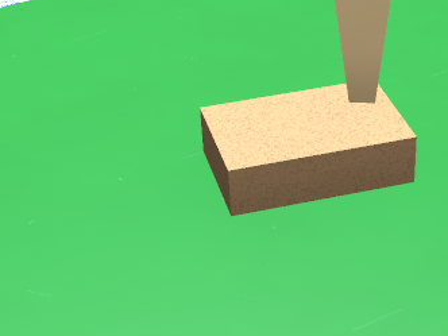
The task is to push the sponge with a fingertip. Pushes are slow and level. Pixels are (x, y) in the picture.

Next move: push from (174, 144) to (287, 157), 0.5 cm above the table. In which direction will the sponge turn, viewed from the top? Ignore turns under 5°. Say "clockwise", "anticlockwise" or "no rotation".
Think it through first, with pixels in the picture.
In the picture, it goes mostly right.
The center of mass is at (305, 144). Projected to the push's height, it's at (306, 157).
The push's line passes through the center of mass.
Pushing right, through the center of mass, slides it with almost no turn.
Answer: no rotation
